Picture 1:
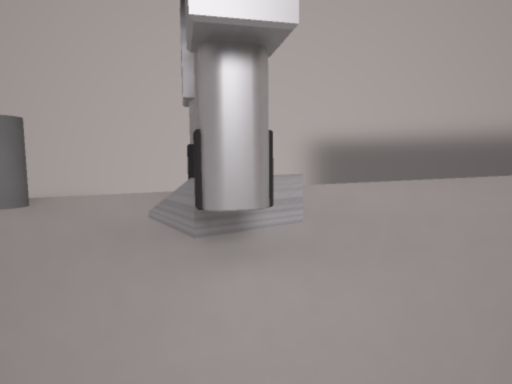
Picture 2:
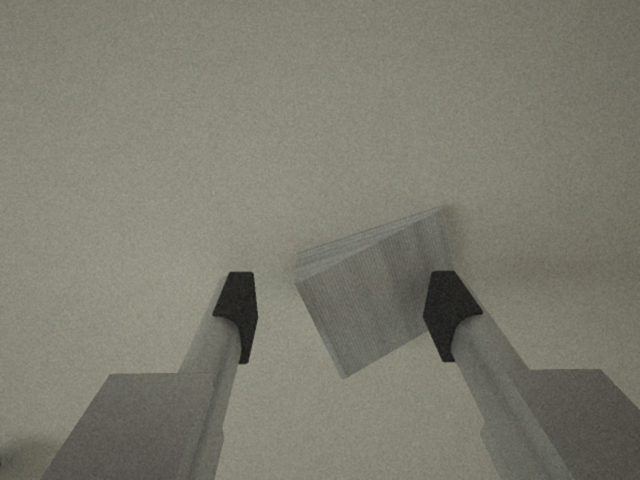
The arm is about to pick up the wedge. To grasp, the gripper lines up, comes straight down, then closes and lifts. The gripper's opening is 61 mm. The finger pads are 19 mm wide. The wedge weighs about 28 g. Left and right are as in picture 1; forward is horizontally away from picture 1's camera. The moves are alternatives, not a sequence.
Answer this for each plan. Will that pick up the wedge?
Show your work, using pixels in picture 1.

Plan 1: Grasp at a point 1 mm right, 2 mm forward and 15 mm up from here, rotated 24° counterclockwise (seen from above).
Open fingertips: (187, 156) and (270, 152)
Their height above the table: 28 mm
Way in: clear.
Between the pads: nothing. They close 8 mm short of it.
Answer: No

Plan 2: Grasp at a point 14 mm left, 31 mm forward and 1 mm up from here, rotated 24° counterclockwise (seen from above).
Open fingertips: (171, 184) and (232, 190)
Their height above the table: 14 mm
Way in: a finger hits the wedge at (238, 176).
Answer: No
